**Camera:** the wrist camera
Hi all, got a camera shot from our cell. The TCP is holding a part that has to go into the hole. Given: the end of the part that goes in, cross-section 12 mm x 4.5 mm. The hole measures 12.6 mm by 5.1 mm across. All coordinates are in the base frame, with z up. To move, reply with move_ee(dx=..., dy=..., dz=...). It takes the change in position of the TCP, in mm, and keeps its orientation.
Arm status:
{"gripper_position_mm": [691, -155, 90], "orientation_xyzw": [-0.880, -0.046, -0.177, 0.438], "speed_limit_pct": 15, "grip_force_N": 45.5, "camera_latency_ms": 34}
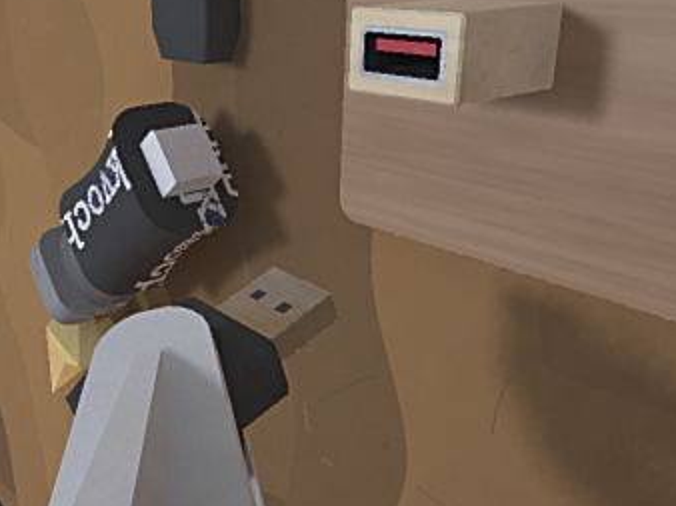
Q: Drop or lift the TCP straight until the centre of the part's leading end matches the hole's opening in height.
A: move_ee(dx=0, dy=0, dz=-11)
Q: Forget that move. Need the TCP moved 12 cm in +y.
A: move_ee(dx=0, dy=120, dz=0)
